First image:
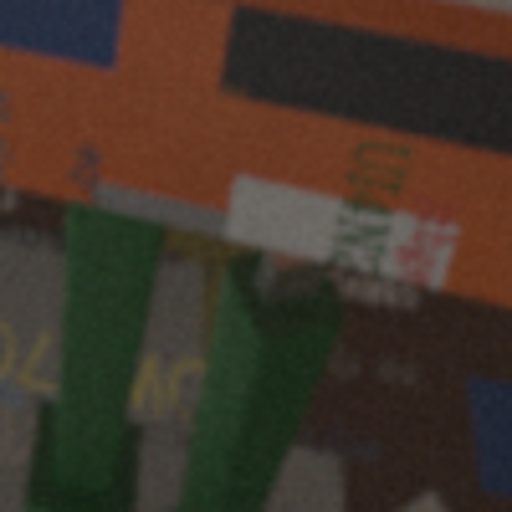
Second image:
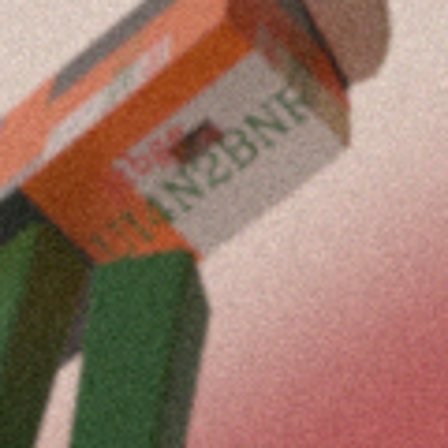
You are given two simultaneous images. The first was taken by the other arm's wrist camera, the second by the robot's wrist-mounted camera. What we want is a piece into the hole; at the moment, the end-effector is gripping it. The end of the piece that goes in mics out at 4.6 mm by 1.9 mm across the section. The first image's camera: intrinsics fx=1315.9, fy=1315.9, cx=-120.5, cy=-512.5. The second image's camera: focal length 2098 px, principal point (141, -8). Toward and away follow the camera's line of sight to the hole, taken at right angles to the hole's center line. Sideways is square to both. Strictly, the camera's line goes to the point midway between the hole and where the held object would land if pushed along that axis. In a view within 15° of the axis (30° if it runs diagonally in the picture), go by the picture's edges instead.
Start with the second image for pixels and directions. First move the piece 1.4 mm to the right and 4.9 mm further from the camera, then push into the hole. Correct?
Not yet. That move goes the wrong way. Tilt the piece's back end 2.6° nearer to the camera, pivoting on its leading end. Turn it 28.1° anticlockwise, as seen from its back end. Move the piece 1.4 mm to the right and 4.9 mm nearer to the camera. Then guide it straight in.
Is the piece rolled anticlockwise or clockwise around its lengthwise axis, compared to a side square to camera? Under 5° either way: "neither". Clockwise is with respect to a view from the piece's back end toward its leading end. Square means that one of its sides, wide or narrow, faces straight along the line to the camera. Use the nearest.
anticlockwise
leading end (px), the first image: (296, 252)
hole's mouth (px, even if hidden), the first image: (384, 191)
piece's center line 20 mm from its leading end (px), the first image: (254, 391)
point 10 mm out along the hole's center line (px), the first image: (362, 276)
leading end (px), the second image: (159, 259)
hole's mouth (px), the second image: (195, 143)
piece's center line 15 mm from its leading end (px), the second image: (140, 366)
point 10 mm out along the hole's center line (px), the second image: (186, 197)
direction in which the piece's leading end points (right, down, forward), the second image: [0.10, -0.41, 0.91]
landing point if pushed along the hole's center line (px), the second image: (170, 191)
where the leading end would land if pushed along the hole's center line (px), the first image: (318, 153)
